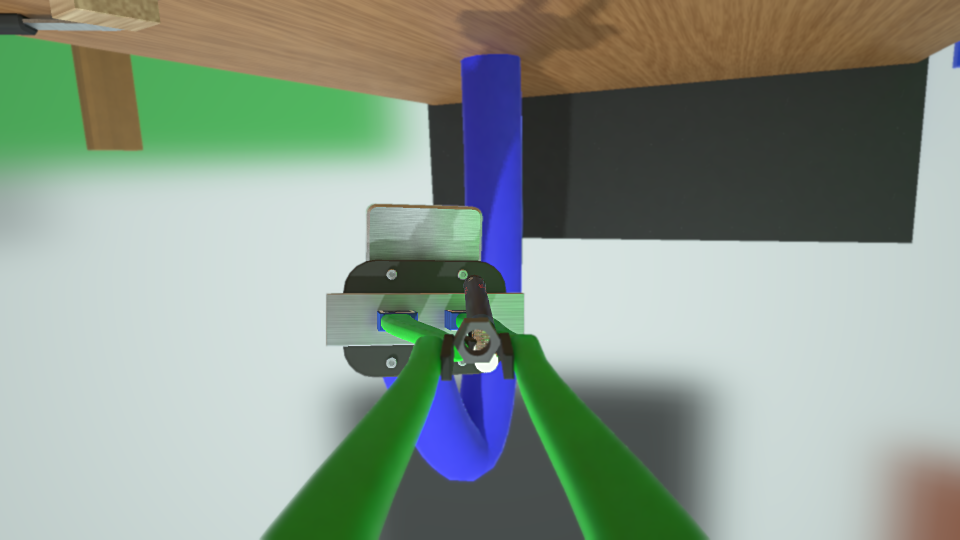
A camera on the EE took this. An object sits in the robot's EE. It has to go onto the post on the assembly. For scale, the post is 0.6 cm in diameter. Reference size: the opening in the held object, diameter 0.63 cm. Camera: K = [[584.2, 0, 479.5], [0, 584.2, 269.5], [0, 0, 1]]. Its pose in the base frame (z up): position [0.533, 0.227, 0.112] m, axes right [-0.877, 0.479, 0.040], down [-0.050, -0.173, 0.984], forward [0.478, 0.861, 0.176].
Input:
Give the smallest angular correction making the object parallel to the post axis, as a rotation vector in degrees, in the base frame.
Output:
[-2, 1, 0]
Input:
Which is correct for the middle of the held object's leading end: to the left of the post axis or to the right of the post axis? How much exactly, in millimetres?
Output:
left, 1.6 mm
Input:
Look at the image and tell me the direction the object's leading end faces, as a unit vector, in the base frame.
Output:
[0.52, 0.85, 0.03]
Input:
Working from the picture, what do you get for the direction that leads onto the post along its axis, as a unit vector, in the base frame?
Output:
[0.52, 0.86, -0.02]
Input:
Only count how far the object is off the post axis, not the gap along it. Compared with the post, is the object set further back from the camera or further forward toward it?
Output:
Further forward
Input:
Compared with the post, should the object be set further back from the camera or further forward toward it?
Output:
Further back
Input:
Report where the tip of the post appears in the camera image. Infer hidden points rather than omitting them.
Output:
[486, 361]
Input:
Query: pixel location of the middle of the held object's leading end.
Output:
[476, 337]
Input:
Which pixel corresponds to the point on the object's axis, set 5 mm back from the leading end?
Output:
[477, 342]
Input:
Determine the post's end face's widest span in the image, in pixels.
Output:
23 px
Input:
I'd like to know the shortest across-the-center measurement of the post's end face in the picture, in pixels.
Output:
22 px
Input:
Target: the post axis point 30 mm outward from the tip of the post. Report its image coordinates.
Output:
[494, 414]
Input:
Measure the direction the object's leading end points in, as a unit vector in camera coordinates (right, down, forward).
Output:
[-0.05, -0.14, 0.99]
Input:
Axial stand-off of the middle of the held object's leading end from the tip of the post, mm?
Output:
4.0 mm
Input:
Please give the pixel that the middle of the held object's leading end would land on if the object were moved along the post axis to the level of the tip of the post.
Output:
[475, 332]
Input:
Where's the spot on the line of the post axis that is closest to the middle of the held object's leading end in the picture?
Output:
[487, 367]
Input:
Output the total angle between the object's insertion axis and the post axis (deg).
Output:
3°
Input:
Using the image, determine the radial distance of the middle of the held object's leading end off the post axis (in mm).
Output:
8.0 mm
